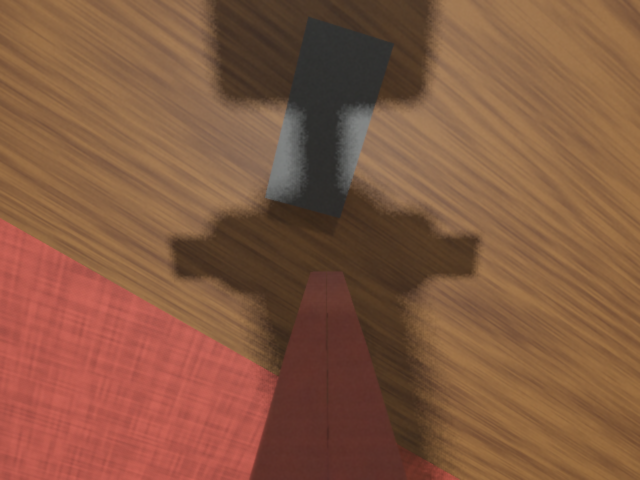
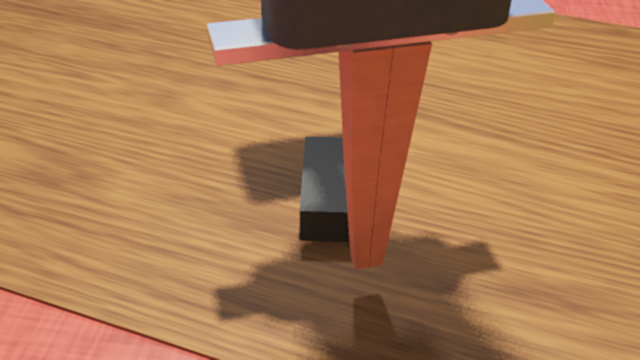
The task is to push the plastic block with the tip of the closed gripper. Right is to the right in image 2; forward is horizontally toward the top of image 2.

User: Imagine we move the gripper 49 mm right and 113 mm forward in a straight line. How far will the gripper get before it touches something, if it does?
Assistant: All the way
